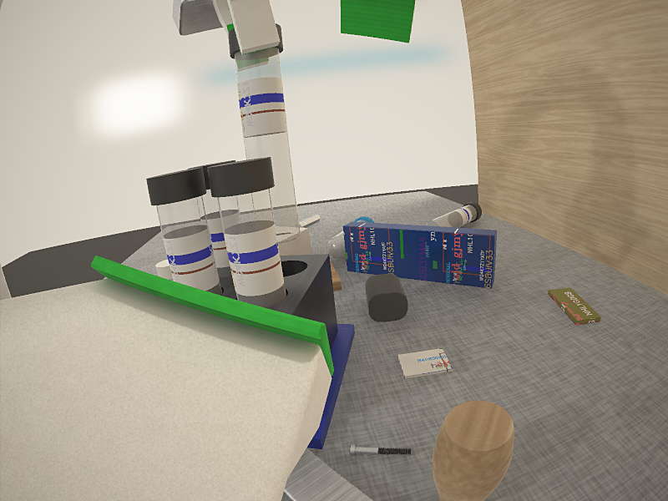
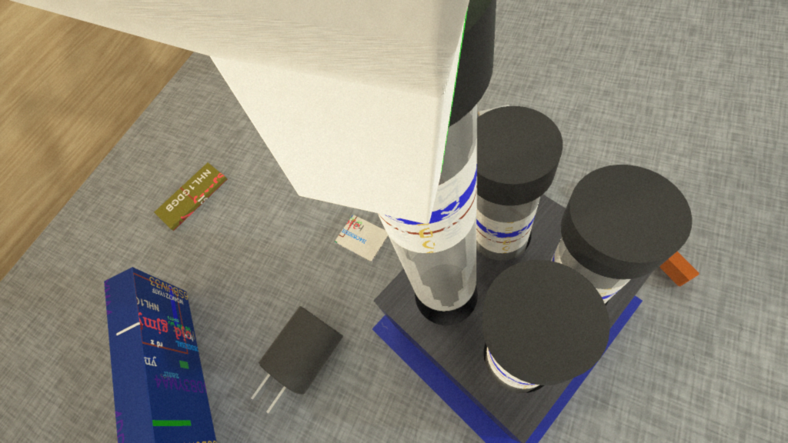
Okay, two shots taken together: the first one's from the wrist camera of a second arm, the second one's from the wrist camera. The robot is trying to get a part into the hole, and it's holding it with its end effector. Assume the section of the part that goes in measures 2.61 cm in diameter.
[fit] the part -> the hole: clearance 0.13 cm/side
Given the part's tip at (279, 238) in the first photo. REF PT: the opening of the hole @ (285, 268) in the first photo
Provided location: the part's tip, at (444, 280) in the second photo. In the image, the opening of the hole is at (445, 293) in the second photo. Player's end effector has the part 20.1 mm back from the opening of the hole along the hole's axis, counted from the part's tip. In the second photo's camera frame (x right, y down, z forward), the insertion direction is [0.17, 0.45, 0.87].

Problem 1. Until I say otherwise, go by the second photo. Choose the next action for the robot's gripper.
It's lined up and straight, so guide it straight in.
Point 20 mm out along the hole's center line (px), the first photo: (280, 237)
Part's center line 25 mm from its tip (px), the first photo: (273, 198)
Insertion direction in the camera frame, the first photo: [0.10, 0.94, 0.31]
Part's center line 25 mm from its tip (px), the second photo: (439, 258)
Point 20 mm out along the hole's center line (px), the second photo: (442, 280)
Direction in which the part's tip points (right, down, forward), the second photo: [0.17, 0.45, 0.87]
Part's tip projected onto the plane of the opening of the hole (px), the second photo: (447, 293)
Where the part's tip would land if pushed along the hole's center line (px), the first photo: (284, 268)

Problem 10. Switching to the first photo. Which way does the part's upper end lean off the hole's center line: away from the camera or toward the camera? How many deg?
0.0°
